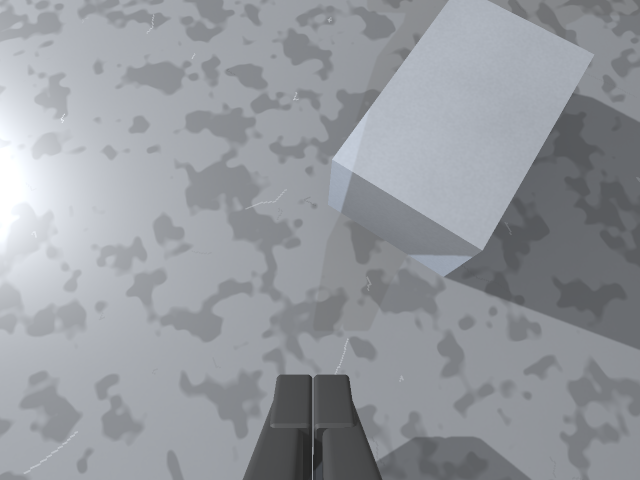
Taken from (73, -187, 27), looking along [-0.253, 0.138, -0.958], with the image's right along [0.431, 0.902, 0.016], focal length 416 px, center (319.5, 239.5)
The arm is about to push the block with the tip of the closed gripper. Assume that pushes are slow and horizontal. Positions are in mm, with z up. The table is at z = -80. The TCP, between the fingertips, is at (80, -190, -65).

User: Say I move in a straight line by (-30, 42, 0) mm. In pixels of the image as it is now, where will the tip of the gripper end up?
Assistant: (418, 201)

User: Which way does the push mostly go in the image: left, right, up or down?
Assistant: up

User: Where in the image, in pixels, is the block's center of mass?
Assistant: (451, 135)

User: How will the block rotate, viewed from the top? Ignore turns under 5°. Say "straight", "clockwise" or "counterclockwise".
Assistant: straight

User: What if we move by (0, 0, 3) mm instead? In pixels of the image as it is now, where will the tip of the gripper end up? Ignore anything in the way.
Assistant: (312, 404)
